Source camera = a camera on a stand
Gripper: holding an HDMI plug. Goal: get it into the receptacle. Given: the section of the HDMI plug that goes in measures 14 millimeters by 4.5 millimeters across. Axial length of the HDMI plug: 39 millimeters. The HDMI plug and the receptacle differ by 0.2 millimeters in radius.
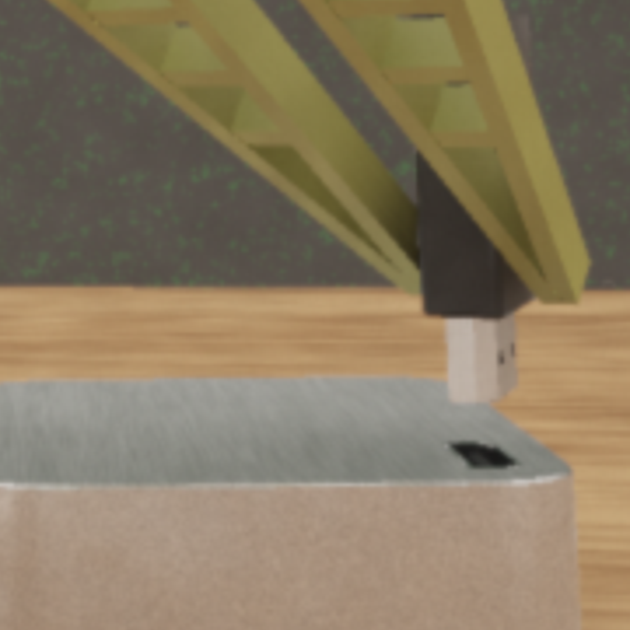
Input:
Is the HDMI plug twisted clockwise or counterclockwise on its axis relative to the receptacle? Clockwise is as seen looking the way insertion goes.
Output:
Clockwise

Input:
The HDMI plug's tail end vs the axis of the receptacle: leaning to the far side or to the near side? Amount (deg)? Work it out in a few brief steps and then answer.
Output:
If it were straight, the HDMI plug would be seen about 81° from end-on
It's seen about 81° from end-on
Its tail end leans 81 - 81 = 0°
=> 0 deg

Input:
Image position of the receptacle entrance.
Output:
(483, 455)

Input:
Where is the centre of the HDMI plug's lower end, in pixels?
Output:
(486, 394)

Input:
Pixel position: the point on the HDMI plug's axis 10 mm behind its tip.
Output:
(482, 297)

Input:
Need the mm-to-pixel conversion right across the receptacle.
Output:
9.8

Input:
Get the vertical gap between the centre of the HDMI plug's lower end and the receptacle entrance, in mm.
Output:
6.9

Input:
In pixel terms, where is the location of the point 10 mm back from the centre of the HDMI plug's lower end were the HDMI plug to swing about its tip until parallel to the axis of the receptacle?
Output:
(482, 297)

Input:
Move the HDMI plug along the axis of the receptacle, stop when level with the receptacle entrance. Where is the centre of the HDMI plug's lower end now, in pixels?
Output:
(489, 462)
